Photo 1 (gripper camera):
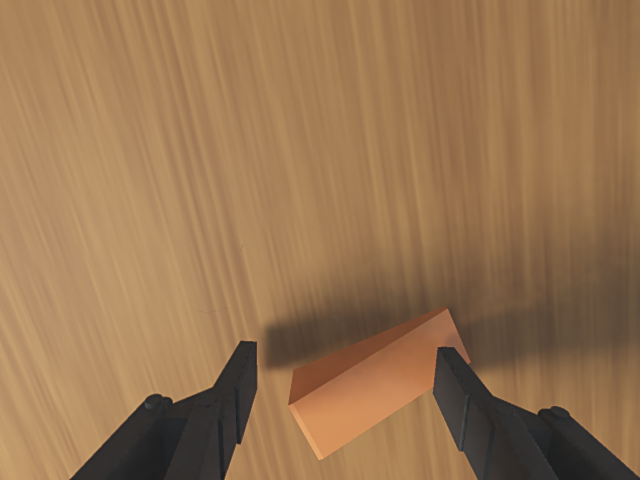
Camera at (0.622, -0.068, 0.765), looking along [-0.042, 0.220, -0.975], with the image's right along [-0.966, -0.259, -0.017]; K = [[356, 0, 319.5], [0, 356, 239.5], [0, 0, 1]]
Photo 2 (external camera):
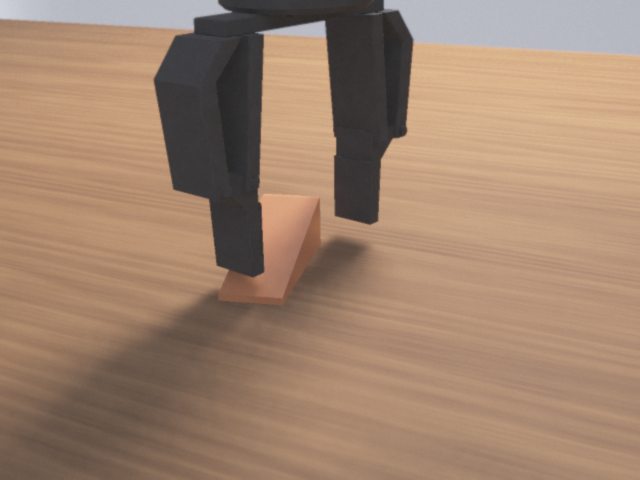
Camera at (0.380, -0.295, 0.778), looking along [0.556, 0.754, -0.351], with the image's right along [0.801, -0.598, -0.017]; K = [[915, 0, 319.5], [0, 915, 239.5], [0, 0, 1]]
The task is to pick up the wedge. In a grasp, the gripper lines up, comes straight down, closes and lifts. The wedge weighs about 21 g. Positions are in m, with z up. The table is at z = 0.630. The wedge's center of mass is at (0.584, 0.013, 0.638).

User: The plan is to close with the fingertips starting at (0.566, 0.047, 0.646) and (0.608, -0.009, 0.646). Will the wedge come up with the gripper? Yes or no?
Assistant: Yes
